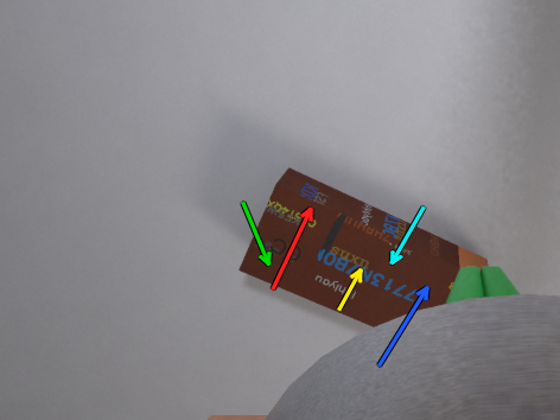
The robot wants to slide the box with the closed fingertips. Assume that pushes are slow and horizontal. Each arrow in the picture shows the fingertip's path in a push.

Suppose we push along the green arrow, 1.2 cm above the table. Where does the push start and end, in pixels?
From (243, 203) to (268, 263)

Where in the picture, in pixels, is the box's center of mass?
(367, 264)

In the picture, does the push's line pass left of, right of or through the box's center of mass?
Left of it

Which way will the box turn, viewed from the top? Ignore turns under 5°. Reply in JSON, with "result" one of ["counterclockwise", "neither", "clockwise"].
{"result": "counterclockwise"}
